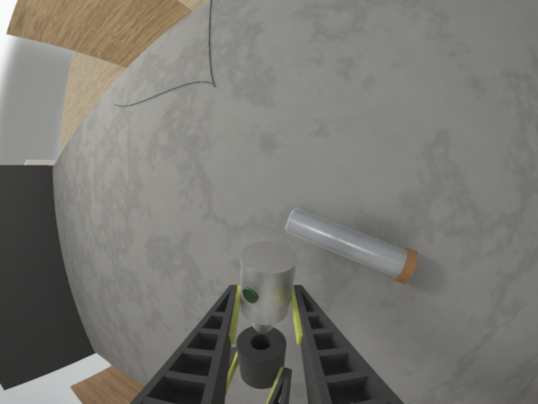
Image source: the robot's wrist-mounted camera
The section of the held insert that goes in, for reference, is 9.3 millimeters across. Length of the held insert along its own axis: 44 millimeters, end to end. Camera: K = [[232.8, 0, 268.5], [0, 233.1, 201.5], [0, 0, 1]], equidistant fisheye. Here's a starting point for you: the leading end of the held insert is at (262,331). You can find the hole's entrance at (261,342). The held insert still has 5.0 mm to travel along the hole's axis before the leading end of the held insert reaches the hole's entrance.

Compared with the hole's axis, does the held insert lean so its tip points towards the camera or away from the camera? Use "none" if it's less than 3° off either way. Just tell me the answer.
away
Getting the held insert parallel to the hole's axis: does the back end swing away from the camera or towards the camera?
away
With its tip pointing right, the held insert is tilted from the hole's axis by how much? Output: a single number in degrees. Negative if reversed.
-4
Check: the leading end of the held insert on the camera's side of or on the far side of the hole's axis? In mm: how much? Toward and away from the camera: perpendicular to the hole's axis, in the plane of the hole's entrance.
2.9 mm to the far side
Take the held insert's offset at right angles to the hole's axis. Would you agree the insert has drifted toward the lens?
No
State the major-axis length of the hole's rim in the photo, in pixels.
21
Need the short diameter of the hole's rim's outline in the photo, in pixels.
16
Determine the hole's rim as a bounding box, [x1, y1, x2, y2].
[250, 334, 271, 350]
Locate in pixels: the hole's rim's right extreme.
(271,341)
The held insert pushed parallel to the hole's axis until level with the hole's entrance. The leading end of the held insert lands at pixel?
(262,337)
